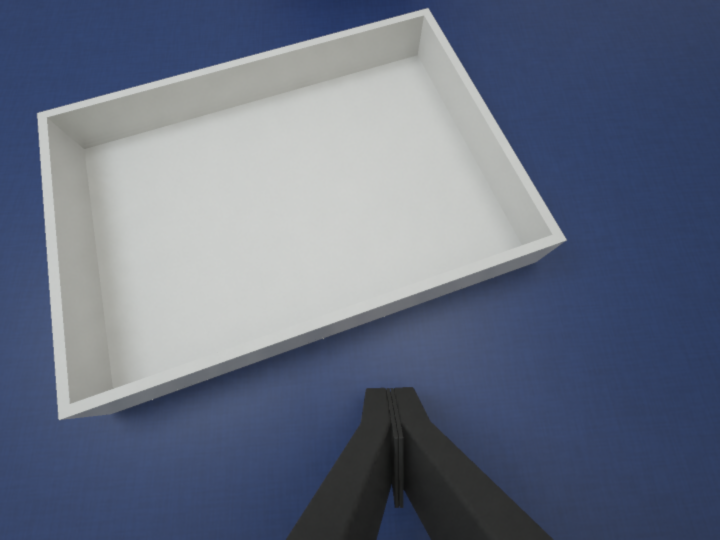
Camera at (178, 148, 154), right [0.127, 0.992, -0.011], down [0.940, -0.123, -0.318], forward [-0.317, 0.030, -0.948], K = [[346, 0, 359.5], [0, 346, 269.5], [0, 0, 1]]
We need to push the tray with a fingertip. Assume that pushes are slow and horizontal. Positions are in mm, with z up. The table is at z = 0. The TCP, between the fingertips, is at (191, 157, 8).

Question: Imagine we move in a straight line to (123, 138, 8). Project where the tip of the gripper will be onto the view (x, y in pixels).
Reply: (324, 261)

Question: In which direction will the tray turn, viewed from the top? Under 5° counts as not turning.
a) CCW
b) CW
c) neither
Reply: c
